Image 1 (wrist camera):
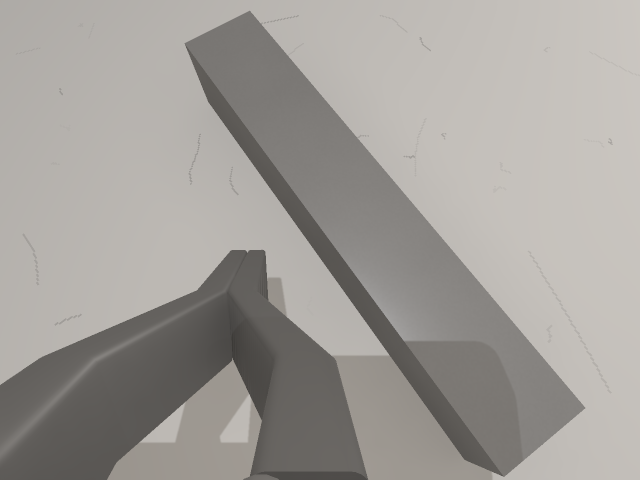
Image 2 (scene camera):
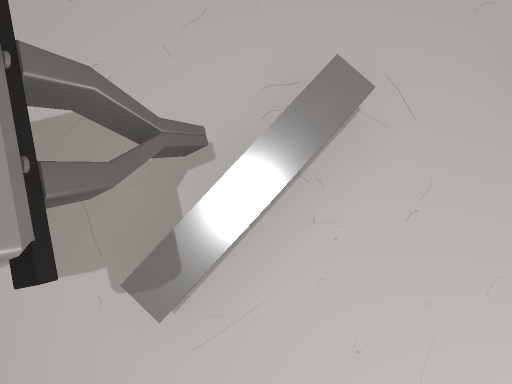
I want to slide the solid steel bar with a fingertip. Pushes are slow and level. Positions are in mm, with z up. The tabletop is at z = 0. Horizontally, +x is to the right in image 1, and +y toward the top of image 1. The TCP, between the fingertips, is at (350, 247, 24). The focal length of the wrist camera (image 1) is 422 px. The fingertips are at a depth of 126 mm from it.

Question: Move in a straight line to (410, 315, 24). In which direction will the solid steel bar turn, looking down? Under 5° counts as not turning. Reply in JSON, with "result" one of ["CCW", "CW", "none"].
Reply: {"result": "CW"}
